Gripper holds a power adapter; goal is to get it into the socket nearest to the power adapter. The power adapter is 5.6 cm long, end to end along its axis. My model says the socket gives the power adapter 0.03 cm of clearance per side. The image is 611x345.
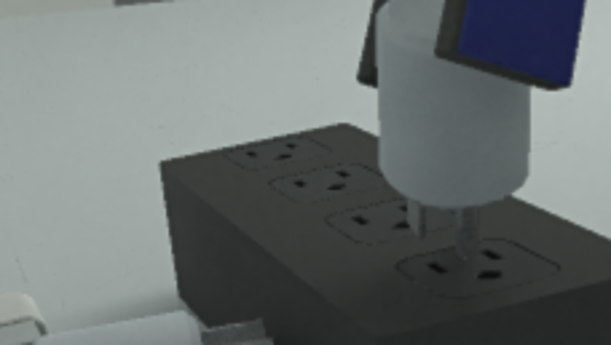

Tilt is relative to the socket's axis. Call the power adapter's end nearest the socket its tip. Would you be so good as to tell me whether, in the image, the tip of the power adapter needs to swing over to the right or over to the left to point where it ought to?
It needs to swing 7° over to the right.
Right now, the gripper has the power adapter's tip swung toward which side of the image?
Left
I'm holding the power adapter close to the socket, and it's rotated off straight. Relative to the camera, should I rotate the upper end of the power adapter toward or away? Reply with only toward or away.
away
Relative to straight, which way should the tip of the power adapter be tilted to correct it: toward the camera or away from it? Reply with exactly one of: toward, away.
toward
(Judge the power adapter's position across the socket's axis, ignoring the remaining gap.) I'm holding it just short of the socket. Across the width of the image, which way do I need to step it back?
To the right.
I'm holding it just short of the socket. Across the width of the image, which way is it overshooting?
To the left.
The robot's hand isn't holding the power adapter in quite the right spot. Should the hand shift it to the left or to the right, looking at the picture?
It should shift it to the right.
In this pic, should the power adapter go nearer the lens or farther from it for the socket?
Nearer
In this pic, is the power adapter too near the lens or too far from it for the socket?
Too far
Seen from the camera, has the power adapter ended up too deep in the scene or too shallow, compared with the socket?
Too deep
